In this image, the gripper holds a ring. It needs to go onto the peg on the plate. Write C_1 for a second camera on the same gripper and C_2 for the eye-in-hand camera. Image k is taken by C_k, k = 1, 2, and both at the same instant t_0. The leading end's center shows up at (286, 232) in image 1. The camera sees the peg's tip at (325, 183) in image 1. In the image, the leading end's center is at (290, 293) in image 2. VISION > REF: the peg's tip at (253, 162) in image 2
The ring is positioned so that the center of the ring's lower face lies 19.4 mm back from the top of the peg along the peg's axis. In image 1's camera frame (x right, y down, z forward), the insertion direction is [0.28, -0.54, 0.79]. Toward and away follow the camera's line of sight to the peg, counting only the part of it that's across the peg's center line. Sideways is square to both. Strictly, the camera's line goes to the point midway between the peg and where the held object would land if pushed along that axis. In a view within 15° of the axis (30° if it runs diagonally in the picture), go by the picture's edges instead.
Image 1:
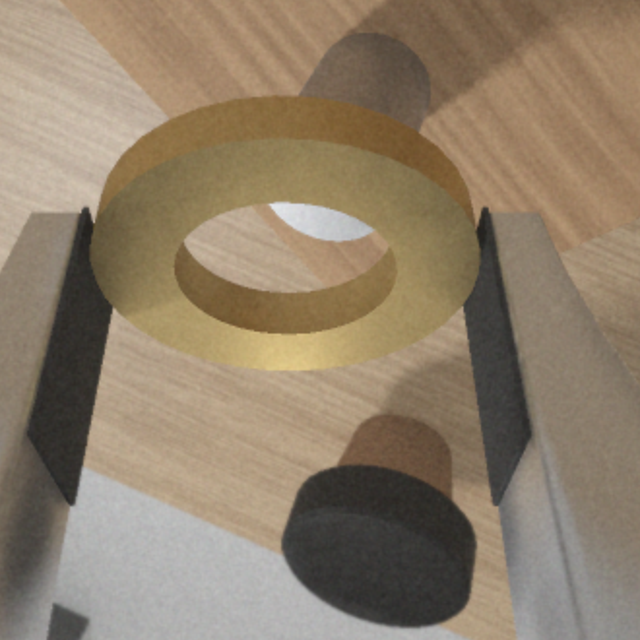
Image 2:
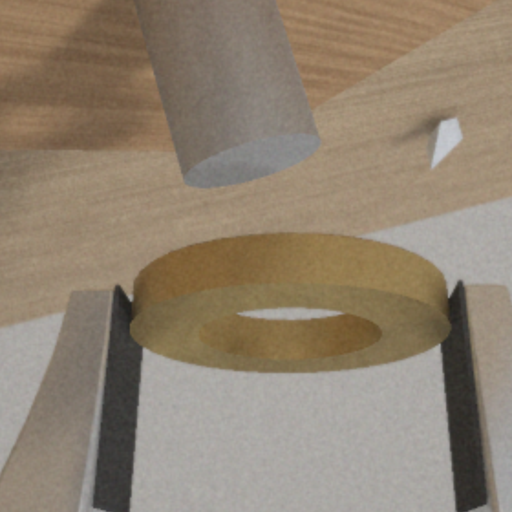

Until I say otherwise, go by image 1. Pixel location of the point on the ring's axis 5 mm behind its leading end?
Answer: (286, 264)
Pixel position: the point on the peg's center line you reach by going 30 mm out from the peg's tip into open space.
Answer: (258, 319)
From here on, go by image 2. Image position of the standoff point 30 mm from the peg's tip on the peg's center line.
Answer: (313, 363)
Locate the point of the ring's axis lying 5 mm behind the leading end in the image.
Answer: (290, 325)
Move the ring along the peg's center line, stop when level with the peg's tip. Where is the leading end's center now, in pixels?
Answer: (253, 171)
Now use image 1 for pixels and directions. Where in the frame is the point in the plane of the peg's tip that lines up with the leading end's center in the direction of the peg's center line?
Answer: (327, 153)
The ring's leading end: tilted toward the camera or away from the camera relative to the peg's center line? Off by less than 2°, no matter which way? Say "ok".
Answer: Toward
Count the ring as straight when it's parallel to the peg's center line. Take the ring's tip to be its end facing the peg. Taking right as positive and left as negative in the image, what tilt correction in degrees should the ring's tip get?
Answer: 19.9°
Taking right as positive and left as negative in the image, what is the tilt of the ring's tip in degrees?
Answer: -19.9°
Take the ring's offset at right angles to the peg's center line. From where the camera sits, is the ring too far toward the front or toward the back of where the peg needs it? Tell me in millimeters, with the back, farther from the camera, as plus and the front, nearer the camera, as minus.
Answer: -5.0 mm
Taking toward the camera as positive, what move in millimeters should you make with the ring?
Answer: -5.0 mm
